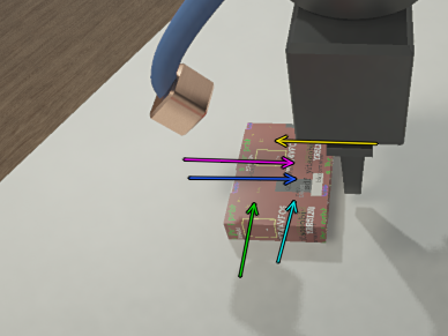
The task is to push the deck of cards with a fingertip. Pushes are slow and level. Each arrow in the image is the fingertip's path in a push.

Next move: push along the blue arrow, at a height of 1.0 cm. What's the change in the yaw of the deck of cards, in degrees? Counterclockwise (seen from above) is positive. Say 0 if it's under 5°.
0
